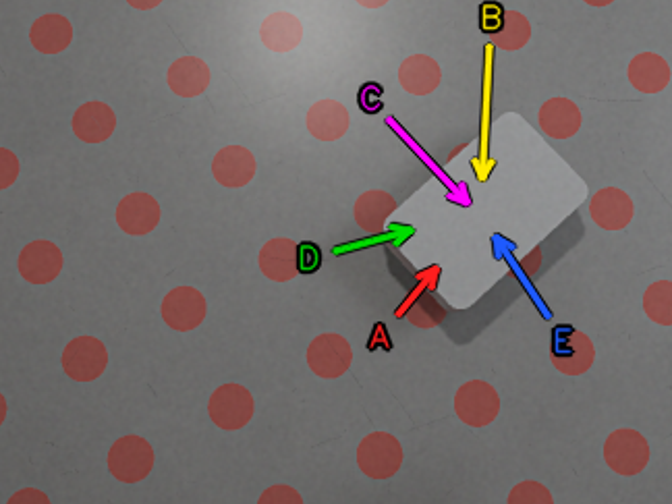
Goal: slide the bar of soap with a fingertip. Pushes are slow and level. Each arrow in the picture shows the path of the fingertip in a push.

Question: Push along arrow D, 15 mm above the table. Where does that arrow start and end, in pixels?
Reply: From (335, 250) to (410, 230)

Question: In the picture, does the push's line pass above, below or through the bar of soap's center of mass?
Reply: Through it

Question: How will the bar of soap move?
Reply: It slides along with almost no turn.
